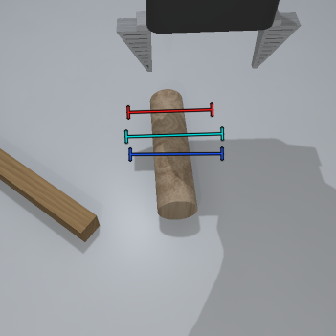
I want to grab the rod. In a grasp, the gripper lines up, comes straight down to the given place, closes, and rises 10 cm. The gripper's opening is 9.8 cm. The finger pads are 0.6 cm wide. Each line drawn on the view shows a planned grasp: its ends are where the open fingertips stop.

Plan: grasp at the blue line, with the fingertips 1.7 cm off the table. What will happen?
It's held firmly, and lifts cleanly.
